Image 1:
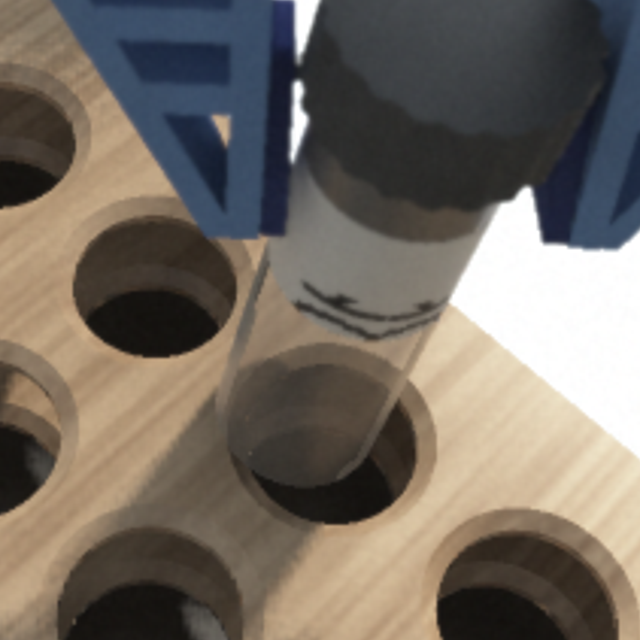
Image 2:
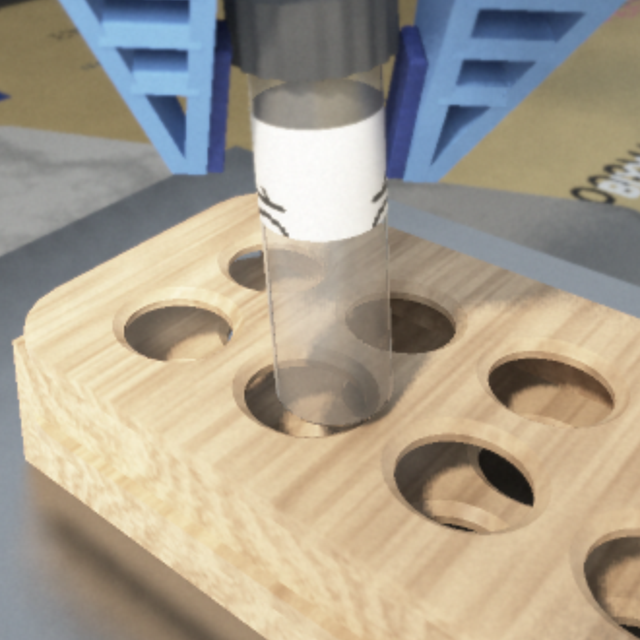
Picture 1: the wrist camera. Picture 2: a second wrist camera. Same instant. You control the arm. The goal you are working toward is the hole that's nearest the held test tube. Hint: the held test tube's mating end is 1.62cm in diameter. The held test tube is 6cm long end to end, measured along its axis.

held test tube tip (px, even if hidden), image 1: (294, 414)
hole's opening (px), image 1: (332, 436)
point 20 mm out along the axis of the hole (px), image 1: (360, 339)
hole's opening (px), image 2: (305, 388)
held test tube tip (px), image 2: (334, 390)
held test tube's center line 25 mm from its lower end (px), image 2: (324, 237)
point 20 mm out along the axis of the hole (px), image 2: (309, 266)
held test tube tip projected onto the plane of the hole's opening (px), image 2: (333, 395)
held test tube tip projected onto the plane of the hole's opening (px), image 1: (294, 418)
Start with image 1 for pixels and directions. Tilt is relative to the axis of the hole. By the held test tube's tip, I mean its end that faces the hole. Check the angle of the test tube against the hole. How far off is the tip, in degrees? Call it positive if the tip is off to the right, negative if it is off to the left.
-5°
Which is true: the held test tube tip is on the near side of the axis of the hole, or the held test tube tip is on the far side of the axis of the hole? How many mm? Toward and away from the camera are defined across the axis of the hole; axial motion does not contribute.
1 mm to the far side
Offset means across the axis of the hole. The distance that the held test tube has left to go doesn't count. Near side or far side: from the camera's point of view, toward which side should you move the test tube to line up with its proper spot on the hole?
Near side
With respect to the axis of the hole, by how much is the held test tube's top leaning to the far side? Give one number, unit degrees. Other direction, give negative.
3
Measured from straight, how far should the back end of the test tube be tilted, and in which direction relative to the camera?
3°, toward the camera
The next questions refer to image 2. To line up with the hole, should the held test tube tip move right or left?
left
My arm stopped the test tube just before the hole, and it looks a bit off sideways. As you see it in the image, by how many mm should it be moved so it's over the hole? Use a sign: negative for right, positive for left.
+4 mm
